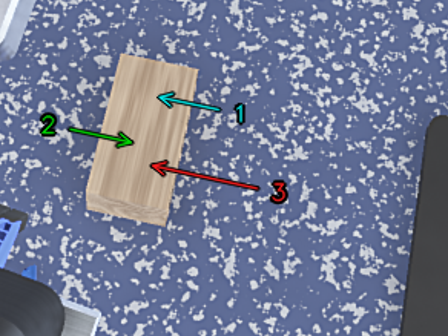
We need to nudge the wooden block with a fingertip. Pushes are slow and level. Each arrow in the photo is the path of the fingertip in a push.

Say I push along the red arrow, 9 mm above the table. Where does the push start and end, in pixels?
From (257, 188) to (153, 165)

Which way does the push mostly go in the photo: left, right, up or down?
left

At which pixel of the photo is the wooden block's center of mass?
(142, 139)

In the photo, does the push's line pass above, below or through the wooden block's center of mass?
Below it

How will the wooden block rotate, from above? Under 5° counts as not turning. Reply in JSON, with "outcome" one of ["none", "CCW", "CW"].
{"outcome": "CW"}
